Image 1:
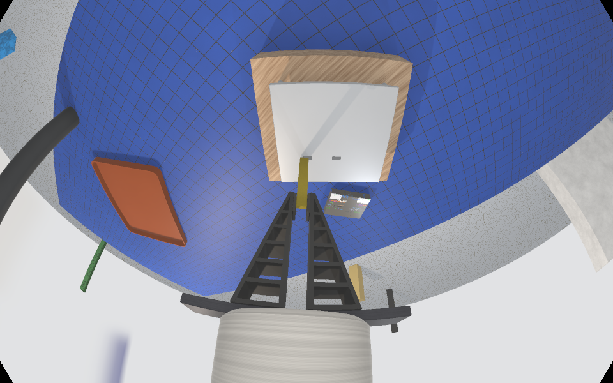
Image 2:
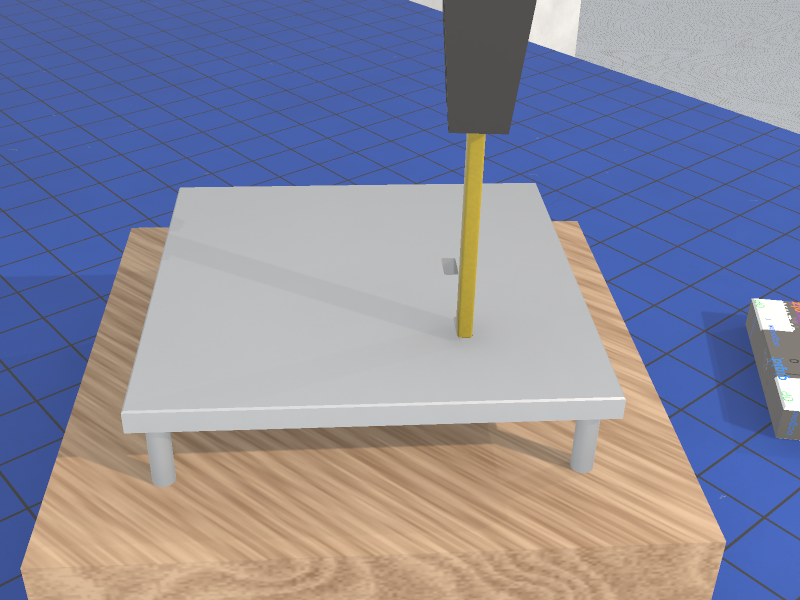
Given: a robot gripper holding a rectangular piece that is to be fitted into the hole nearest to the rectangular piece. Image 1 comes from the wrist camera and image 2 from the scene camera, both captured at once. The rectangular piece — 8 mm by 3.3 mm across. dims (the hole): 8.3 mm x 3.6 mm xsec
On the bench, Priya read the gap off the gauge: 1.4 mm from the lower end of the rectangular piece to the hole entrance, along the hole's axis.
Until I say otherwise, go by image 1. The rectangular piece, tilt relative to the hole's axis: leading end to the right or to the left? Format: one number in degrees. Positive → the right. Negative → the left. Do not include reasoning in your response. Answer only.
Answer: 0
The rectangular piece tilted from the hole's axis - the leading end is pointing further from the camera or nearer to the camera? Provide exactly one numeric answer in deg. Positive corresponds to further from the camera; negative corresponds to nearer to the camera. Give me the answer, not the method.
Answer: 0
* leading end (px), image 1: x=304, y=158
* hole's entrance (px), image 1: x=307, y=158
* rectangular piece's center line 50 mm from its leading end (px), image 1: x=301, y=197
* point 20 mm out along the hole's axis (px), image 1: x=306, y=171
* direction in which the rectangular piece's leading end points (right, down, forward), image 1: [0.03, -0.70, 0.71]
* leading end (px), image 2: x=464, y=328
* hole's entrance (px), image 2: x=463, y=326
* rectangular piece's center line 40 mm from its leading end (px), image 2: x=474, y=162
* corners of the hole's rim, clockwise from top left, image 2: x=452, y=316, x=468, y=316, x=473, y=336, x=457, y=337
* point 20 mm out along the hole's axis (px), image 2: x=467, y=248
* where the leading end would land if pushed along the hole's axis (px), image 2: x=463, y=333
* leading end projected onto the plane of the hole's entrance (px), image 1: x=304, y=157
